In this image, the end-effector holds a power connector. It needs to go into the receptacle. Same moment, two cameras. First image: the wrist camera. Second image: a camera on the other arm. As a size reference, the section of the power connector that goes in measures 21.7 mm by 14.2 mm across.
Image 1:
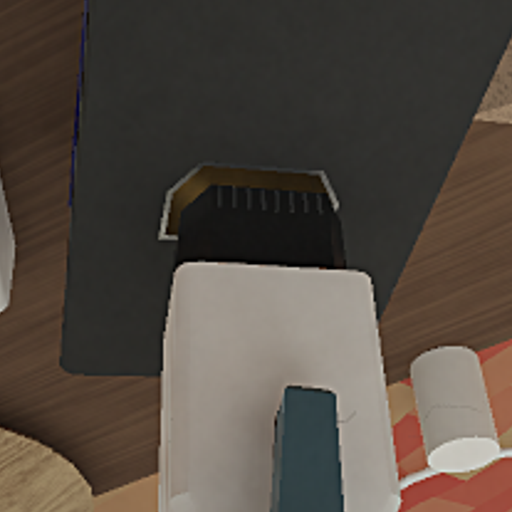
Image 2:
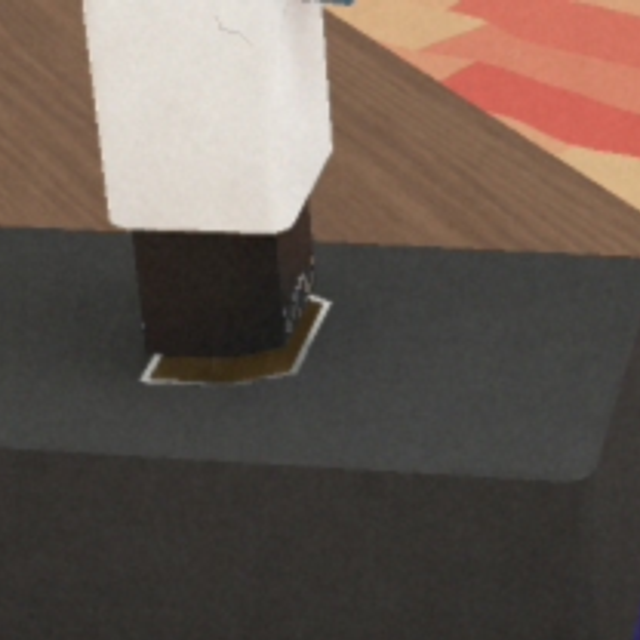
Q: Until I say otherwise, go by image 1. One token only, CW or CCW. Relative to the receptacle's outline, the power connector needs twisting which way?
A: CW

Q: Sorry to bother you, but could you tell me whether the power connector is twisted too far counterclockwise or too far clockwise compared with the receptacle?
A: Counterclockwise

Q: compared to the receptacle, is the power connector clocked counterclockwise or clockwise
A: counterclockwise

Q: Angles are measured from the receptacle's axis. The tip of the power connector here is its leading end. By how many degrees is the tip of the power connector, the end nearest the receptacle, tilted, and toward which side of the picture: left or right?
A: 2° to the right

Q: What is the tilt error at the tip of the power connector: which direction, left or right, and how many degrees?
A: Right, 2°

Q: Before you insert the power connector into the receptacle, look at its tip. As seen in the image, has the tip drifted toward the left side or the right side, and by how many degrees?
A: The right side, 2 degrees

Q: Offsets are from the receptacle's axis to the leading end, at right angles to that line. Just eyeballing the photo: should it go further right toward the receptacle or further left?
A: It should go further left.
